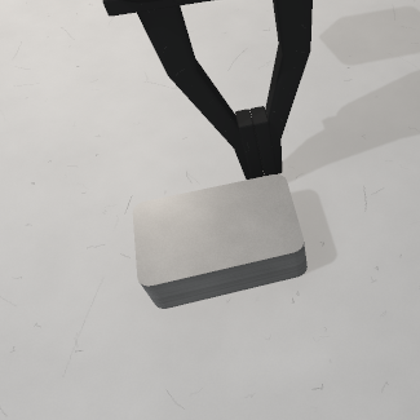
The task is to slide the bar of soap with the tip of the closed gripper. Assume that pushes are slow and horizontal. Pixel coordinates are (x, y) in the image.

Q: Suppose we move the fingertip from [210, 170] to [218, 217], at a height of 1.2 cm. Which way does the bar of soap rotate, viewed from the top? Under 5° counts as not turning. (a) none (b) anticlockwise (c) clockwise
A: a
